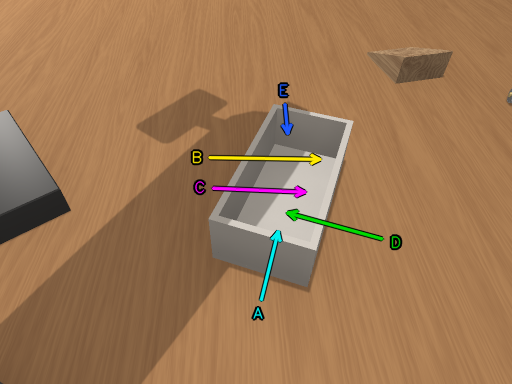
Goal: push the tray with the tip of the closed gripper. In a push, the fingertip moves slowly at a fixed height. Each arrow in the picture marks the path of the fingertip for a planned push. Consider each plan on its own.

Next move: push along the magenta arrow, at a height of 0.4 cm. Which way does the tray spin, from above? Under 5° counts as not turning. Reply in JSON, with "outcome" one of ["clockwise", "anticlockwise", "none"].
{"outcome": "clockwise"}

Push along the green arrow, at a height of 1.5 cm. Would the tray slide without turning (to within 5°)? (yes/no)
no

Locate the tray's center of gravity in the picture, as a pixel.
(287, 188)

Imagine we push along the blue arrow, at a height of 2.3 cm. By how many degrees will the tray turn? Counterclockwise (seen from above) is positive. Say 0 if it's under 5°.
0

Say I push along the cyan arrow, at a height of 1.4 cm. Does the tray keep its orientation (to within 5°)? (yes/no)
yes
